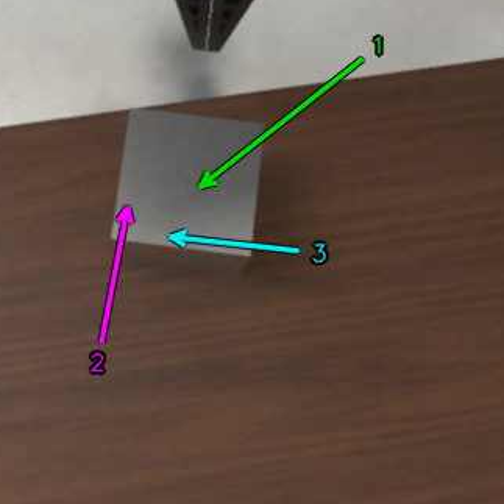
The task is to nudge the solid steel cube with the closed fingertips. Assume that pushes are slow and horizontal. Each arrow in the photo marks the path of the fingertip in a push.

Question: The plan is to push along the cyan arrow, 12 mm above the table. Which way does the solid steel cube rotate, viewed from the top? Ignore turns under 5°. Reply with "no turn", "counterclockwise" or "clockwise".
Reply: clockwise
